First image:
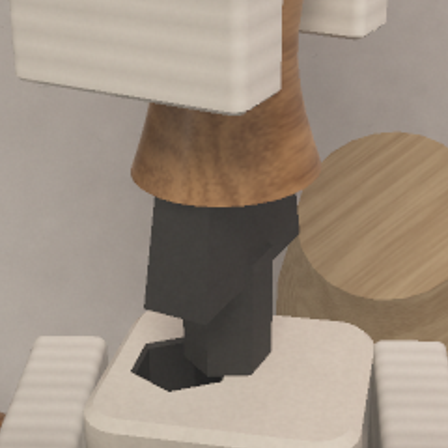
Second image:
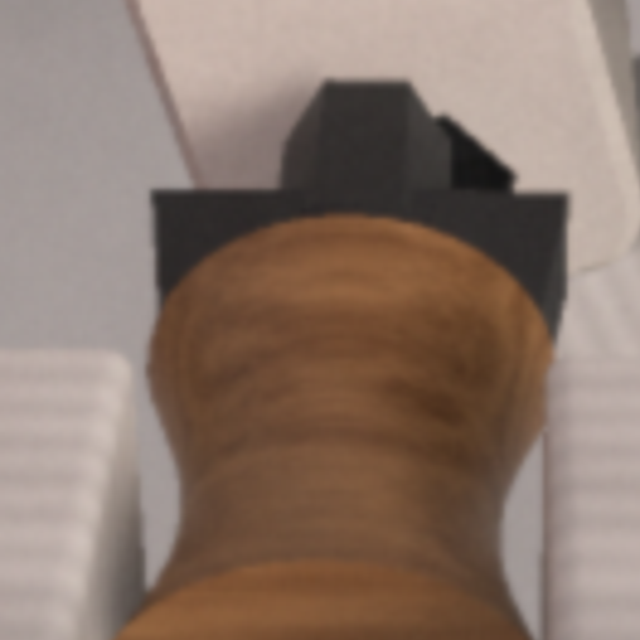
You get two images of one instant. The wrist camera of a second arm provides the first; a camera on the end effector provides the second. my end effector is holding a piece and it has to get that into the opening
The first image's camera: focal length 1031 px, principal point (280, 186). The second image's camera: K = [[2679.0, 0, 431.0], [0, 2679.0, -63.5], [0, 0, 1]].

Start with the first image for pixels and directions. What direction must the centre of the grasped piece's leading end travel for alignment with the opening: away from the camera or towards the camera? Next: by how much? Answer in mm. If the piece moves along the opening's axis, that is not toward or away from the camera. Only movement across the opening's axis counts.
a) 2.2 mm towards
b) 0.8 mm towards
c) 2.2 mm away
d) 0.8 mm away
b

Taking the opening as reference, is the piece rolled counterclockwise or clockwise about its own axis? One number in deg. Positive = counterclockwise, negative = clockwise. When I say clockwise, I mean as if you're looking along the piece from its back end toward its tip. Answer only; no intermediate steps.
-15
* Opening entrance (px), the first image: (182, 362)
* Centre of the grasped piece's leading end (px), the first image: (228, 356)
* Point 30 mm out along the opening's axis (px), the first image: (177, 143)
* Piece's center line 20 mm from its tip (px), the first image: (227, 216)
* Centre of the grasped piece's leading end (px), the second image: (368, 138)
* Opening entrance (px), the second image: (421, 196)
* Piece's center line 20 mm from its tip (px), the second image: (355, 309)
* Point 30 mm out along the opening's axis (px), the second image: (405, 475)
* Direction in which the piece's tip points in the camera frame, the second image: [0.02, -0.46, 0.89]
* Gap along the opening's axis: 0.2 mm
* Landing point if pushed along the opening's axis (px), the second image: (368, 137)
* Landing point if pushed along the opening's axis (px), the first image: (228, 357)

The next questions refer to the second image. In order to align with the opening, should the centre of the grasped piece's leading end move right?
Yes
